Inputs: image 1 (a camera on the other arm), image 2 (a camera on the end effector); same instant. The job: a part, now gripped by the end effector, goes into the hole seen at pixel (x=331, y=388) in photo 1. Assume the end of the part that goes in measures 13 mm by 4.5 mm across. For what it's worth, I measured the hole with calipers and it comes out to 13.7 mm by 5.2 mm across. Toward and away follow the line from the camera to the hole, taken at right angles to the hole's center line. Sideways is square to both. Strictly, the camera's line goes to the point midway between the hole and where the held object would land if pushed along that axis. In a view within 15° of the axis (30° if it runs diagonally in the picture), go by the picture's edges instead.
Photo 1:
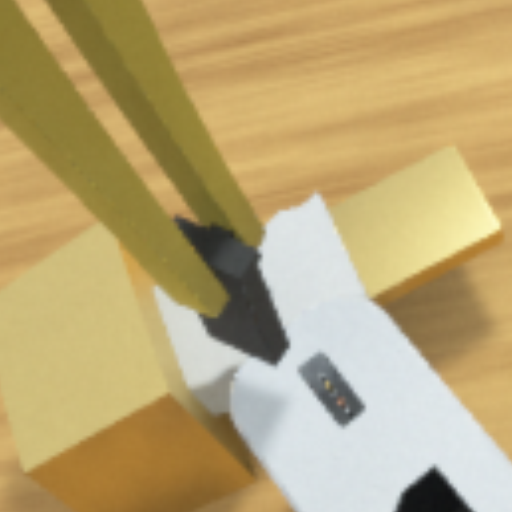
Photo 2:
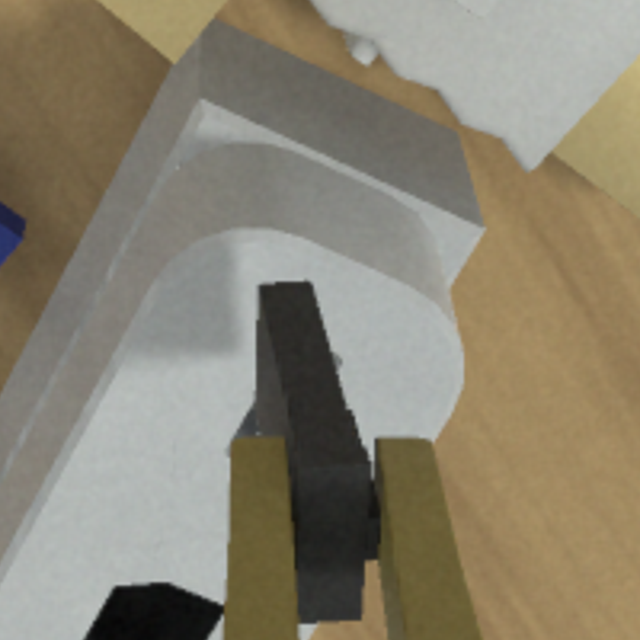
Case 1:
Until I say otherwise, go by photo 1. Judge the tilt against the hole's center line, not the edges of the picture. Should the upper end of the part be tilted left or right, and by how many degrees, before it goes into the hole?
Left, 8 degrees
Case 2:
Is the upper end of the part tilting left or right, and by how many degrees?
Right, 8 degrees
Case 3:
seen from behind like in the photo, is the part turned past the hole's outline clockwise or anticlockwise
anticlockwise
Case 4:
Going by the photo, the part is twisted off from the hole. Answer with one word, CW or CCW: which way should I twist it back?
CW
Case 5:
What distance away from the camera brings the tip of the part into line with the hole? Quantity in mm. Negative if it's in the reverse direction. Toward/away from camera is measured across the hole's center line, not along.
-10.0
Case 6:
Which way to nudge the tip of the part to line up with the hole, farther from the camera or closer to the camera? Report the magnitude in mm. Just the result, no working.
Closer, 10.0 mm
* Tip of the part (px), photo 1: (249, 341)
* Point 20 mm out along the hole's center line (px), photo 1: (285, 328)
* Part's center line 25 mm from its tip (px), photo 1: (208, 247)
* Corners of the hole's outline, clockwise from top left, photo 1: (295, 369), (321, 349), (368, 408), (341, 429)
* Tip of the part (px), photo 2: (282, 346)
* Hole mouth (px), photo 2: (283, 407)
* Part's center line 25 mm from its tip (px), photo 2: (331, 543)
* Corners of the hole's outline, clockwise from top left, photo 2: (292, 334), (345, 358), (274, 477), (222, 455)
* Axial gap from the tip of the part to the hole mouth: 9.4 mm
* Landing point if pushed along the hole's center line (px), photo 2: (279, 293)
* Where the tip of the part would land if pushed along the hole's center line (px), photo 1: (271, 368)
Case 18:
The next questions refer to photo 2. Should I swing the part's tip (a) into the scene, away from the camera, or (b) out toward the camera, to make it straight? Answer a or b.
a
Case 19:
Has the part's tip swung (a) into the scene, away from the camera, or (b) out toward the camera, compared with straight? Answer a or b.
b
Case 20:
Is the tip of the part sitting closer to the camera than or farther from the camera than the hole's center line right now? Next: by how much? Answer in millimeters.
Closer, 11.3 mm
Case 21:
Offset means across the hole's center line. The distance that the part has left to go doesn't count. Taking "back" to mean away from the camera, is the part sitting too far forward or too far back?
too far forward
